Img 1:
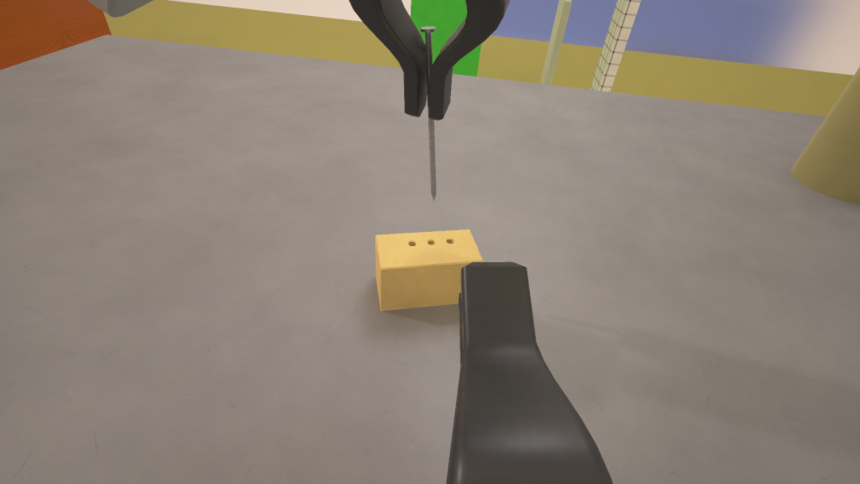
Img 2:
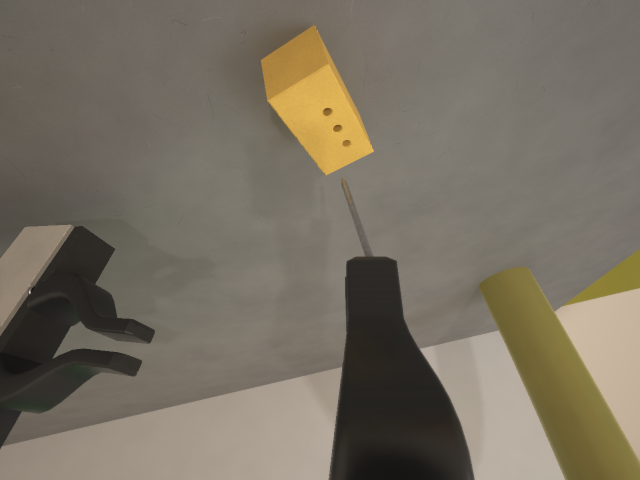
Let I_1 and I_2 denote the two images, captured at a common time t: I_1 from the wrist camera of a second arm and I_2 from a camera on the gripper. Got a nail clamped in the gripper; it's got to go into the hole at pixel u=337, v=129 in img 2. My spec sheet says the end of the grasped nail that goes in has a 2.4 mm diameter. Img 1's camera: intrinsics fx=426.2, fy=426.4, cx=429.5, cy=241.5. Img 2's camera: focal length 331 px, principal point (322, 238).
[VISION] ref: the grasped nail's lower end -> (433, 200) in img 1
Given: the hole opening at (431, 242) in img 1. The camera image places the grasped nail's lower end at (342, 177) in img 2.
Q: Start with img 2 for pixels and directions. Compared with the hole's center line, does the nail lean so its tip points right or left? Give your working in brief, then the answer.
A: Tip at (342, 177)
30 mm back along its center line: (363, 238)
If it were straight, that would be at (362, 245)
The difference has a component of 2.9 px right
At about 3.14 px/mm, that's 2.9 / 3.14 = 0.9 mm
Its rear end leans asin(0.9 / 30) = 2° that way, so its tip points left
Answer: left

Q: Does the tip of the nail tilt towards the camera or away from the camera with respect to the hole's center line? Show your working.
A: If it were straight, the nail would be seen about 49° from end-on
It's seen about 42° from end-on
Its rear end leans 49 - 42 = 7° towards the camera, so its tip points away from the camera
Answer: away

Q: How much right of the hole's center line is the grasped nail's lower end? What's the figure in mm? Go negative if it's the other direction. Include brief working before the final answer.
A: Tip at (342, 177), hole at (337, 129)
Gap along the axis ≈ 27.0 mm
Pushed straight in, it lands at (328, 130)
Its miss has a component of 9.4 px left
Scale that way ≈ 2.42 px/mm
Offset = 9.4 / 2.42 = 3.9 mm
Answer: -3.9
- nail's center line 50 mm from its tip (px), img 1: (430, 87)
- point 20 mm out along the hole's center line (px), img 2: (348, 163)
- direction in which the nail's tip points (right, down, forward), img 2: [-0.19, -0.76, 0.62]
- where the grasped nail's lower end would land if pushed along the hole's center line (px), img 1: (429, 246)
